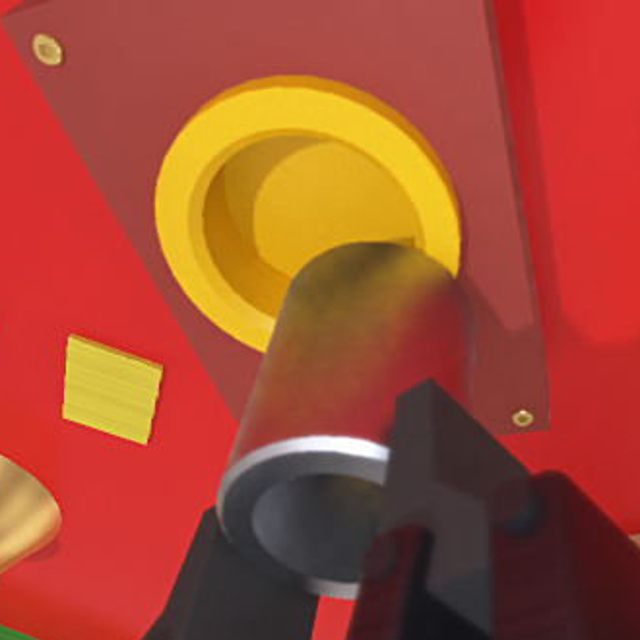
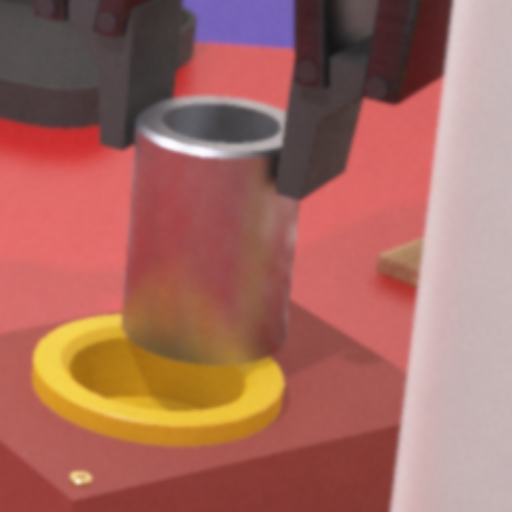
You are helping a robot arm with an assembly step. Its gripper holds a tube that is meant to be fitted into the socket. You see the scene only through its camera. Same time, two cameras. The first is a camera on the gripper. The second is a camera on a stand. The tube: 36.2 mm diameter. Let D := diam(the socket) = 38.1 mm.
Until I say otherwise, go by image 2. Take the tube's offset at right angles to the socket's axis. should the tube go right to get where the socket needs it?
no
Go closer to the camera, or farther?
Closer.
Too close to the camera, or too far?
Too far.
